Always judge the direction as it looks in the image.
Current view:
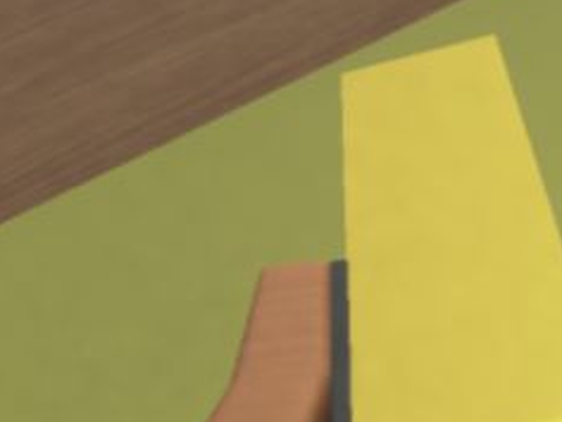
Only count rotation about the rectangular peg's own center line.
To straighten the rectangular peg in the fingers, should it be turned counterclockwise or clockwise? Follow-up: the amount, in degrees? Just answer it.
Clockwise, 8°
